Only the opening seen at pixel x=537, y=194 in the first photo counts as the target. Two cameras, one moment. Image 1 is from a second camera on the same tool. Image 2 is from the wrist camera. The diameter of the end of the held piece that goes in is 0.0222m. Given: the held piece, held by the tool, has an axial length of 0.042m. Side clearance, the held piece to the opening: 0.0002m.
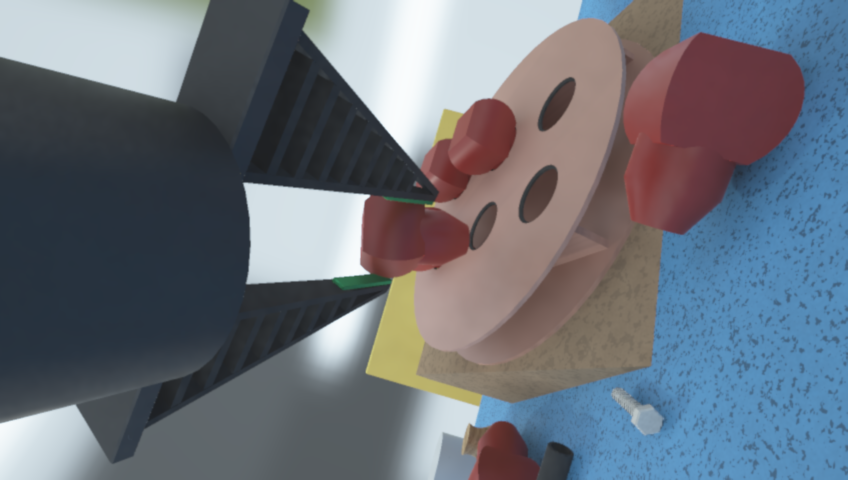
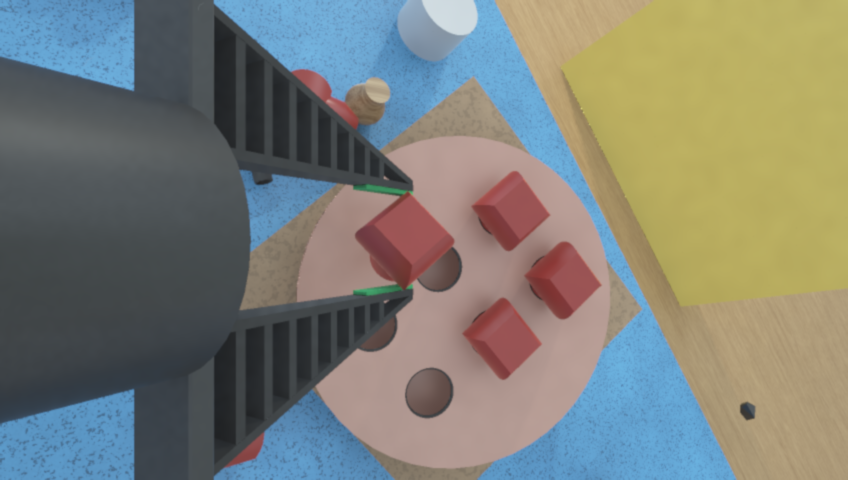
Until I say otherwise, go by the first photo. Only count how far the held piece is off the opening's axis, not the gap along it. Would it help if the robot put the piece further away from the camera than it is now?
No
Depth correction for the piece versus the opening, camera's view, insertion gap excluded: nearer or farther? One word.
nearer
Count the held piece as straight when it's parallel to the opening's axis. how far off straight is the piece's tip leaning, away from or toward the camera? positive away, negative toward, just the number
-3°
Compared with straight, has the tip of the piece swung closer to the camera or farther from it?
closer
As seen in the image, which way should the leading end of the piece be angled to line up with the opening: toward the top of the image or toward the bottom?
bottom
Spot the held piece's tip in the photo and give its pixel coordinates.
[465, 239]
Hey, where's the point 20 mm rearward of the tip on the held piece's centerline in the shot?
[417, 236]
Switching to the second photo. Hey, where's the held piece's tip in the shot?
[391, 263]
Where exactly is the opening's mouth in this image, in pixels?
[372, 325]
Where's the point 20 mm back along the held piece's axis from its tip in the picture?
[399, 248]
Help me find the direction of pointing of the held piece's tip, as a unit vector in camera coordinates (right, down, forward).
[-0.24, 0.35, 0.91]
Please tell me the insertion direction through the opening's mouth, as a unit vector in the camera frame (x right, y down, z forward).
[-0.26, 0.00, 0.96]
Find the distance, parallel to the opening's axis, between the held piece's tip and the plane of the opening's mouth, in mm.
14.1 mm
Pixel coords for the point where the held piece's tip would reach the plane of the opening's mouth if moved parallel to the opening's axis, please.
[385, 262]
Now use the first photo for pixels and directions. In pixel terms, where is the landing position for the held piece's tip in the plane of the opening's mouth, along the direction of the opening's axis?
[494, 252]
